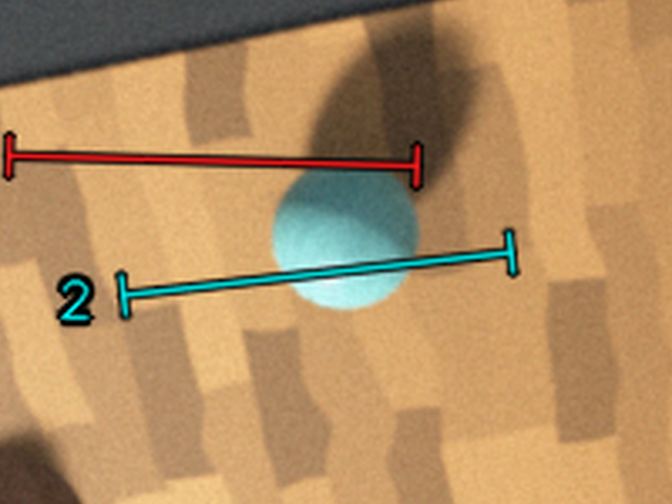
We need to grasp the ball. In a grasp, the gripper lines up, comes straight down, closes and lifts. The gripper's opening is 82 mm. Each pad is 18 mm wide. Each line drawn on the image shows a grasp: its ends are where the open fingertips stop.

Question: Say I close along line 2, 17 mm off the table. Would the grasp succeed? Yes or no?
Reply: Yes
